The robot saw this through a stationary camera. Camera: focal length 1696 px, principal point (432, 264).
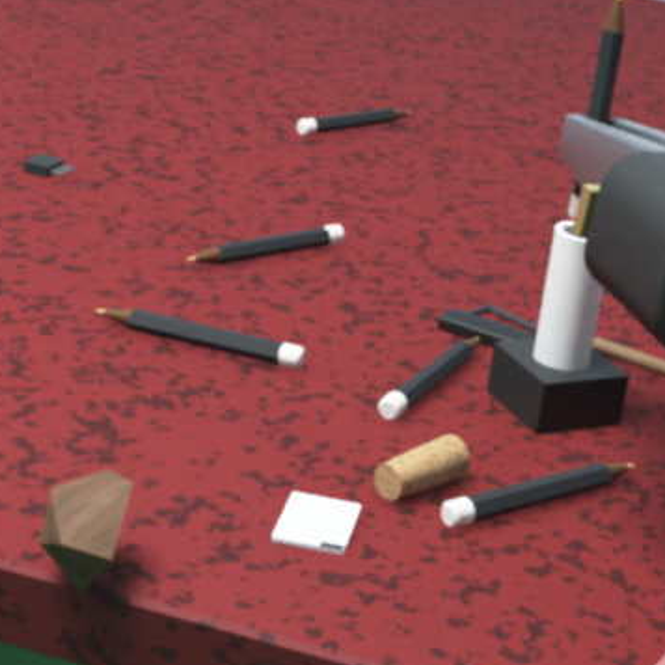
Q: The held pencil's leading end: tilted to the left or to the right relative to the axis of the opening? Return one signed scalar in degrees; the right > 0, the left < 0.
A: 0
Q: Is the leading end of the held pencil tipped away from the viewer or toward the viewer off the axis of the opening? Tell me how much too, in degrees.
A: 0 degrees
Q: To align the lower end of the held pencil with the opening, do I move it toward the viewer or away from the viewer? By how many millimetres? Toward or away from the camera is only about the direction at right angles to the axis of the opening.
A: Hard to tell from this view: somewhere between 4.0 mm toward and 6.0 mm away. A closer look or another angle would help.
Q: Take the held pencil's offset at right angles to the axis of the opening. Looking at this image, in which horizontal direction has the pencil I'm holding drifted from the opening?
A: To the left.
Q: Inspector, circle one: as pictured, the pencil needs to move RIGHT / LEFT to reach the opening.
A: Right
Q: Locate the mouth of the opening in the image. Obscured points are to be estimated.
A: (584, 231)
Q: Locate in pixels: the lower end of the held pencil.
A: (579, 217)
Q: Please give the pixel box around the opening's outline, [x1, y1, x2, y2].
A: [562, 223, 605, 239]
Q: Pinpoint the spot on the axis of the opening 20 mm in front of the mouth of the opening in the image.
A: (593, 182)
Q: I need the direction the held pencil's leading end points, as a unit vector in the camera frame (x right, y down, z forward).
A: [-0.14, 0.93, 0.35]
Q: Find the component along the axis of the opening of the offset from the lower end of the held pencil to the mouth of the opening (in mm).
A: 5.9 mm
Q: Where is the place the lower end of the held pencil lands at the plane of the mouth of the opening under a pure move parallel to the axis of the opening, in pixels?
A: (577, 231)
